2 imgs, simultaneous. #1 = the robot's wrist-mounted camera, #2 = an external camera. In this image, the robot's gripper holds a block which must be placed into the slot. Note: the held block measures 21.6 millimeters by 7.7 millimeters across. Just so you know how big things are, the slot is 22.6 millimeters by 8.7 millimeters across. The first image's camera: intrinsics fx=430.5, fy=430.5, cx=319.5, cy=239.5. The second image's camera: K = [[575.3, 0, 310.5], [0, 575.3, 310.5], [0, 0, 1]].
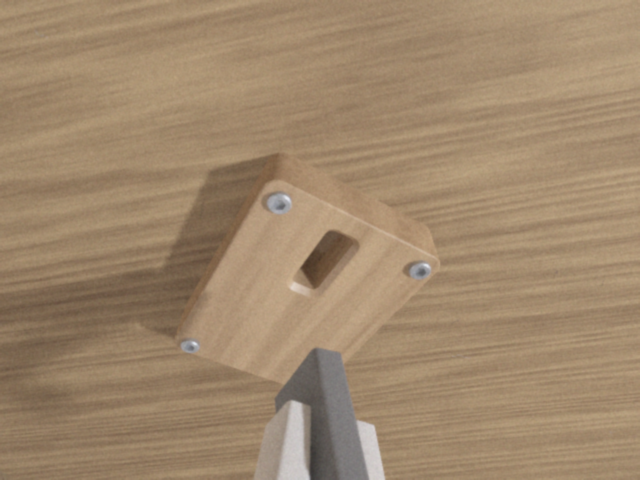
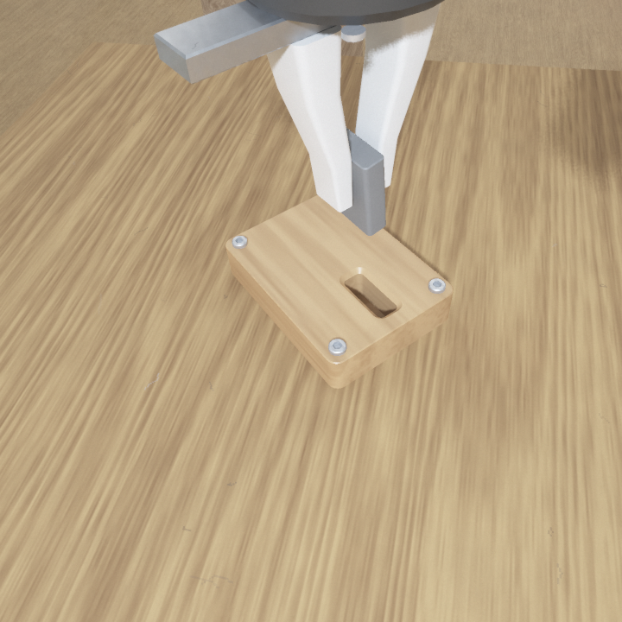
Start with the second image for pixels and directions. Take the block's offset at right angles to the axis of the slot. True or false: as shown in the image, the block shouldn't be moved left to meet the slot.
True
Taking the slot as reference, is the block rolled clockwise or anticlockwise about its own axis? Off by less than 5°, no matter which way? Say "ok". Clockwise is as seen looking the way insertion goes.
ok
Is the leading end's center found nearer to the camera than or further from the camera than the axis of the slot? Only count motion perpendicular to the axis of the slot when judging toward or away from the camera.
further
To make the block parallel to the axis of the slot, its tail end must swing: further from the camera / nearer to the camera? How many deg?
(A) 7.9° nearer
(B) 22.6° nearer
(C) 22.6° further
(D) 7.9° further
D
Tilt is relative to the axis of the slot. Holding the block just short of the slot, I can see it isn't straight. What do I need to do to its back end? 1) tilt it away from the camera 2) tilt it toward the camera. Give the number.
1
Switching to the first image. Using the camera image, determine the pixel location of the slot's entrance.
(321, 265)
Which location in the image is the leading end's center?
(306, 376)
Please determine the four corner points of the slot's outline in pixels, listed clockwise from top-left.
(329, 232), (356, 244), (315, 295), (290, 284)
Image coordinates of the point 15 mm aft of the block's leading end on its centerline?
(315, 437)
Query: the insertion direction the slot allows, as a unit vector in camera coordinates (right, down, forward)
[0.00, -0.61, 0.79]
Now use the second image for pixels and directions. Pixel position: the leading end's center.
(357, 213)
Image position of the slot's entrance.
(370, 291)
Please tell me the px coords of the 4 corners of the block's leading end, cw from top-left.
(327, 201), (345, 189), (387, 225), (369, 238)
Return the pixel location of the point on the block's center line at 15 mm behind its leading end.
(354, 180)
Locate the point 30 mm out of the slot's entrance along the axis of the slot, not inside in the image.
(371, 230)
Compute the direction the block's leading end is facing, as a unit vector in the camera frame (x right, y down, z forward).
[0.13, 0.53, 0.84]
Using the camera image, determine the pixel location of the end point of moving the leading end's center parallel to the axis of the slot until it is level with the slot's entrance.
(357, 280)
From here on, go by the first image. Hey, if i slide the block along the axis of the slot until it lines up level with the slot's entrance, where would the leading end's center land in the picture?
(309, 281)
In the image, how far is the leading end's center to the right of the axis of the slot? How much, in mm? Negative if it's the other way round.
-4
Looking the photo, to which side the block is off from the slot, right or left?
Left
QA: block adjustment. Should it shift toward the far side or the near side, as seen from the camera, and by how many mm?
Near side, 7 mm
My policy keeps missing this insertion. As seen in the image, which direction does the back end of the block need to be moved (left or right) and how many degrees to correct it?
Left, 8.6 degrees
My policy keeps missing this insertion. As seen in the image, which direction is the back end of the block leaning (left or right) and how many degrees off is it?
Right, 8.6 degrees
